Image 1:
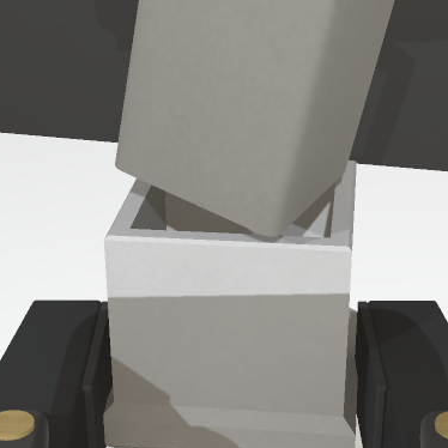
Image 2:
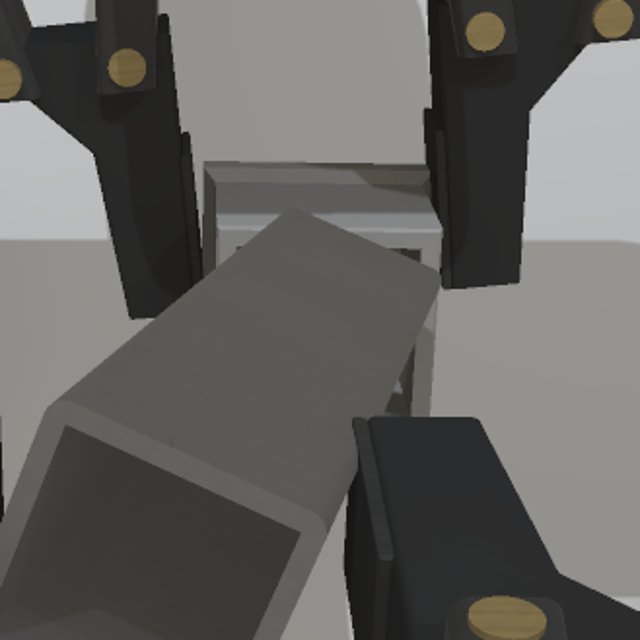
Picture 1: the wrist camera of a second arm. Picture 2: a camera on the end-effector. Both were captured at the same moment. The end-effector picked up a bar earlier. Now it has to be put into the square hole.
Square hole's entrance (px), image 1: (240, 194)
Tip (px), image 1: (233, 167)
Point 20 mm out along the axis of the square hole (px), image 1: (240, 22)
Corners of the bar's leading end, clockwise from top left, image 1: (109, 165), (200, 105), (349, 168), (273, 240)
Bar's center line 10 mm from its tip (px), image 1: (251, 85)
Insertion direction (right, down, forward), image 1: [0.01, 0.88, 0.47]
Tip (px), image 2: (331, 316)
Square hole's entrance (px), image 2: (325, 334)
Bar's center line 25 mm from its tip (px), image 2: (298, 362)
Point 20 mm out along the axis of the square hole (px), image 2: (337, 394)
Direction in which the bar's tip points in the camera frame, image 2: [0.22, -0.23, 0.95]
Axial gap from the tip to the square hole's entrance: 5 mm
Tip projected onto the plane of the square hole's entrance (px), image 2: (328, 303)
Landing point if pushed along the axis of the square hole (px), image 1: (233, 208)

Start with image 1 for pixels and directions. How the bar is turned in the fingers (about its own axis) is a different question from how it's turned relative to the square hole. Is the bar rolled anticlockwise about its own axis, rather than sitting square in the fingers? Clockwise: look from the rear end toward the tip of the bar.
No

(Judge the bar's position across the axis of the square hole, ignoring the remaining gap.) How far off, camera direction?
4 mm too close to the camera.

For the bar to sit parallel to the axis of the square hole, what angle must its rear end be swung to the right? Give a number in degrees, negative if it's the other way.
-11

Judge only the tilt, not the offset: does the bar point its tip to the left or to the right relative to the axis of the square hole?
Left

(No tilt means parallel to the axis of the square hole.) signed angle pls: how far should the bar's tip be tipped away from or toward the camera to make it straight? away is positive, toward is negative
-9°

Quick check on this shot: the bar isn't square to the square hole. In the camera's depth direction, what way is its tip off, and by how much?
Away from the camera, 9°

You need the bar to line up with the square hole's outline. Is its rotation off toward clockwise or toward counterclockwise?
It's off toward clockwise.

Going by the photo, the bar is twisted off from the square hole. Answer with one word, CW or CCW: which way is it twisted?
CW

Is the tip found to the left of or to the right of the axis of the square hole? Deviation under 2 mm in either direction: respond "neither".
neither

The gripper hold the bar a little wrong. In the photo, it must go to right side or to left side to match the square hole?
Right side

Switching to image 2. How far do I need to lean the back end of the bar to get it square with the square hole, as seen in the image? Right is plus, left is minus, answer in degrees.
10°

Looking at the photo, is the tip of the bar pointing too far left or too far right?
It's pointing too far right.
